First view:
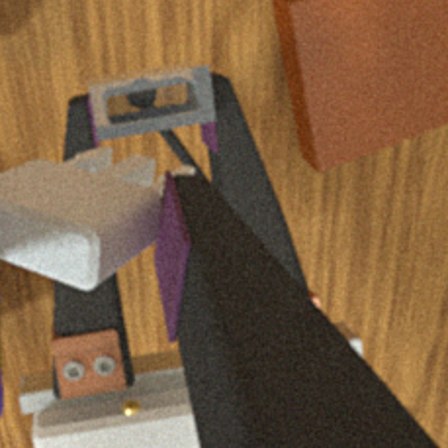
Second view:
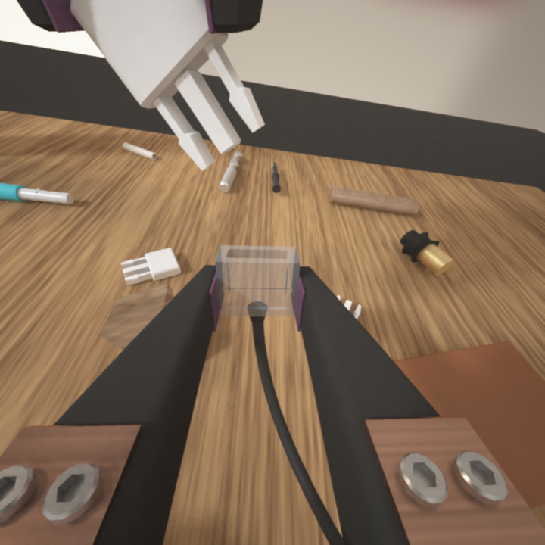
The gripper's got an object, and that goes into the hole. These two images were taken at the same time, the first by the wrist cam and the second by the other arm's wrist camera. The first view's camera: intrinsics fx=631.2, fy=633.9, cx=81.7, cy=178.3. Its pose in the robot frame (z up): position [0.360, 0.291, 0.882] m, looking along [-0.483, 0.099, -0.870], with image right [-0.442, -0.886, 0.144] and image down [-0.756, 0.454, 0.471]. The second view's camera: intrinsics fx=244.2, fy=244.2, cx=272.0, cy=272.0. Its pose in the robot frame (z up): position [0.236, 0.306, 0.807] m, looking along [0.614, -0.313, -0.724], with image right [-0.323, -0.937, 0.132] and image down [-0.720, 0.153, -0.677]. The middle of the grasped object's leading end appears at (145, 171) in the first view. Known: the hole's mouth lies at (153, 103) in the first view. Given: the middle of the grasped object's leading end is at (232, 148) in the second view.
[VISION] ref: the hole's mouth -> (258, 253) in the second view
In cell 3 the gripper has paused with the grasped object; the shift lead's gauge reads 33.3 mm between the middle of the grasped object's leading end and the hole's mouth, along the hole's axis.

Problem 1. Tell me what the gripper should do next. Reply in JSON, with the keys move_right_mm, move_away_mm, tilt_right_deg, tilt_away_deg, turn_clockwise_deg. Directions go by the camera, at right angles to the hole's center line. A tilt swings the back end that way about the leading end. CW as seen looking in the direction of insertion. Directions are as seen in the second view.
{"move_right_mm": 7.3, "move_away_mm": 7.4, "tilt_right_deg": 34, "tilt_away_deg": -4, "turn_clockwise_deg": -15}

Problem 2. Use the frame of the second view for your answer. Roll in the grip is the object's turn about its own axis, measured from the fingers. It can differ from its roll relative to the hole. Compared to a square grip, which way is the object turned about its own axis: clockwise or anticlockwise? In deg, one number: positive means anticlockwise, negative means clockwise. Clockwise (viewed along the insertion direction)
-0.8

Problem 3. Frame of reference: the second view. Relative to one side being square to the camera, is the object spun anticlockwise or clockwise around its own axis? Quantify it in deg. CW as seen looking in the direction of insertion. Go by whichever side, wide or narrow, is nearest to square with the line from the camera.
Clockwise, 21.6 deg
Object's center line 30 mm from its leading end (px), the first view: (49, 221)
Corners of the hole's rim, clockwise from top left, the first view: (104, 97), (197, 80), (201, 109), (109, 126)
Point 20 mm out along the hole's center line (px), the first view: (165, 114)
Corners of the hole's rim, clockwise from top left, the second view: (228, 249), (288, 250), (290, 258), (225, 257)
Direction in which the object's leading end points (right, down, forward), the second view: [0.53, 0.73, 0.43]
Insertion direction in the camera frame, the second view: [-0.04, 0.86, 0.51]
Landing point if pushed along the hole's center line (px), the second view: (236, 264)
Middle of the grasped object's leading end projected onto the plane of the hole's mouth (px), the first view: (128, 141)

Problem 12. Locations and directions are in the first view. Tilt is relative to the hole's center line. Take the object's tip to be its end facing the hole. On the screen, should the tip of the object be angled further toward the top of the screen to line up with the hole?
No
